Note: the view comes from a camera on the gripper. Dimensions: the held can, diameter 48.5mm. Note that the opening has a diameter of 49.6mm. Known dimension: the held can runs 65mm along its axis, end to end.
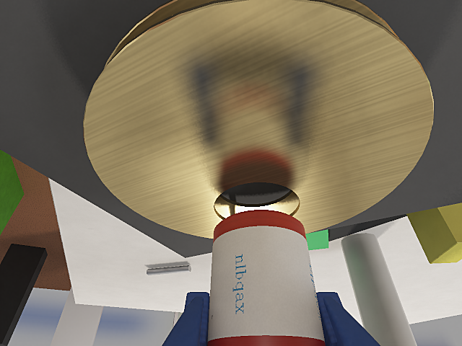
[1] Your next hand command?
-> It's lined up and straight, so push it straight in.
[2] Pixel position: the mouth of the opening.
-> [256, 207]
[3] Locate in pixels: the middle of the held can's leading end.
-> [258, 230]
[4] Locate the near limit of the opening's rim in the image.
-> [254, 182]
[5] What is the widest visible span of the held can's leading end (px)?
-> 82 px
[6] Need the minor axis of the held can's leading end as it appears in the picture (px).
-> 37 px
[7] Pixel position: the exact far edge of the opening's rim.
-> [257, 227]
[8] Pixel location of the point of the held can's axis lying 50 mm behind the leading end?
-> [264, 338]
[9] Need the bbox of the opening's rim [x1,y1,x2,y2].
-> [214, 182, 299, 227]
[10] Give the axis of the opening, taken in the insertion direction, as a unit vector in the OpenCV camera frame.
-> [0.00, -0.78, 0.62]
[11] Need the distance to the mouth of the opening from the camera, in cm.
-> 15.6 cm
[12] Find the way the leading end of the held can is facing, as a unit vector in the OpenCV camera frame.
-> [0.01, -0.78, 0.62]
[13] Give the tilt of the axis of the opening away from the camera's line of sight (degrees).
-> 59°
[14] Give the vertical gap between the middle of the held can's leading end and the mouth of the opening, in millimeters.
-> 14.7 mm
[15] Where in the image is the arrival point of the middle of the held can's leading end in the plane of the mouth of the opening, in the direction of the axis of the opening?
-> [256, 207]
